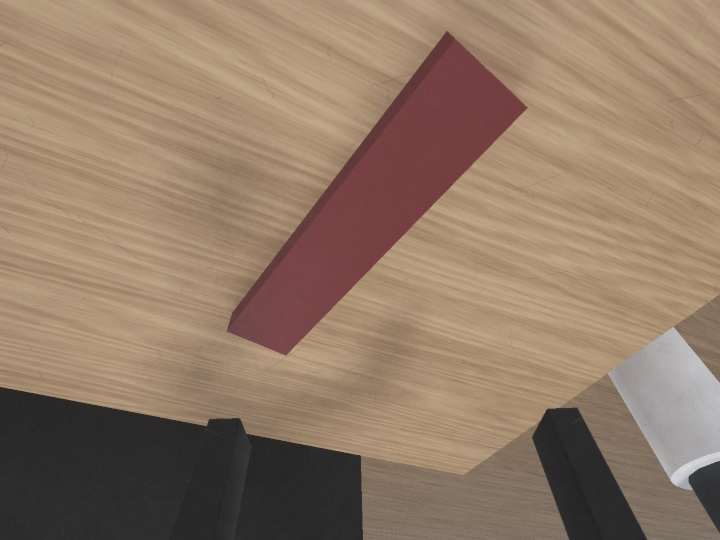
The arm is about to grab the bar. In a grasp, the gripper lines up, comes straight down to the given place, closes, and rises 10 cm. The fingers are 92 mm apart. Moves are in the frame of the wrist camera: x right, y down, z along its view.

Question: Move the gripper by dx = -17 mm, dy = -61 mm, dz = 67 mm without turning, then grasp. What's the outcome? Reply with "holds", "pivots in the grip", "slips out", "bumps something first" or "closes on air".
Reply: closes on air
